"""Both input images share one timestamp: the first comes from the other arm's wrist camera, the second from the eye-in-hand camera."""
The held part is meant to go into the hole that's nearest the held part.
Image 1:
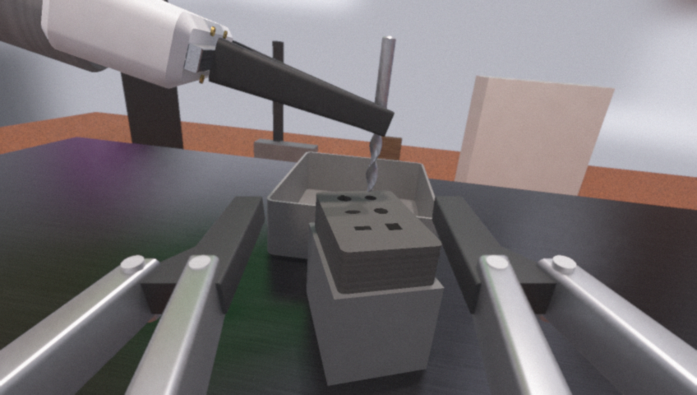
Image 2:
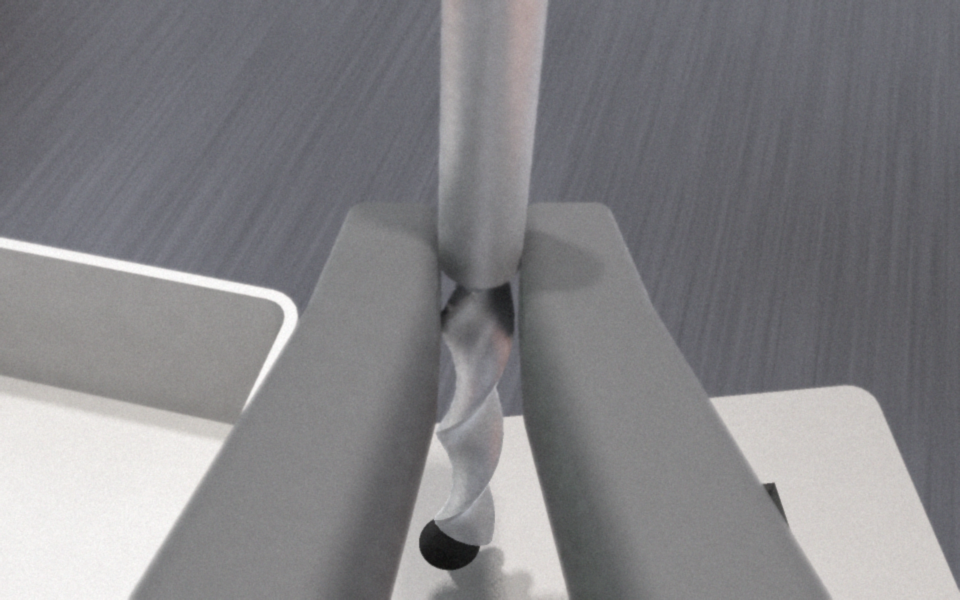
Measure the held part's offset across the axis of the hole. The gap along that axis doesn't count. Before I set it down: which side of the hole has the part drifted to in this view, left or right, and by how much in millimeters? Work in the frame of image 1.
Left, 1.2 millimeters
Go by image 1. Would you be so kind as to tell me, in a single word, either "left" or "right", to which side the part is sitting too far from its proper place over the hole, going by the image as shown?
left
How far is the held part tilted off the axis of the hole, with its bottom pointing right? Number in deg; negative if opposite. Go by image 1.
-1
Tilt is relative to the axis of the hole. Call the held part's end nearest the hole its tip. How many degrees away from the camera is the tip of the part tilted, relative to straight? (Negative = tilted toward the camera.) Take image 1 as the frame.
2°
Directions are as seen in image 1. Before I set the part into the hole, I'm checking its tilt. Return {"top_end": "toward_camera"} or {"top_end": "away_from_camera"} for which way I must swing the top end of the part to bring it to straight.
{"top_end": "away_from_camera"}
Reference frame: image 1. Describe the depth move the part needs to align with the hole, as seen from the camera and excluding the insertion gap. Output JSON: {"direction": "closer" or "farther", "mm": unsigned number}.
{"direction": "farther", "mm": 2.6}
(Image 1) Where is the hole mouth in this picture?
[370, 197]
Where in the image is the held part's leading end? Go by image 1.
[369, 190]
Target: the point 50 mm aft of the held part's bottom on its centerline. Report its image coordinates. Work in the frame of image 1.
[378, 120]
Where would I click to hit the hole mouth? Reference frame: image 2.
[449, 541]
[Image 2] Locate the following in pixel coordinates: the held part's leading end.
[463, 530]
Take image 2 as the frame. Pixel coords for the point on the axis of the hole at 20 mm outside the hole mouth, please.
[446, 469]
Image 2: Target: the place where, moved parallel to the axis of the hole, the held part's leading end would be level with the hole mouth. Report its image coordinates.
[464, 553]
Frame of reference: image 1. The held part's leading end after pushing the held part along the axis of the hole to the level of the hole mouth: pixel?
[368, 198]
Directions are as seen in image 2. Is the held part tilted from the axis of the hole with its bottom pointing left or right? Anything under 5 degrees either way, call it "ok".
ok
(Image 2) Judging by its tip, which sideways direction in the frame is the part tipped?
Left
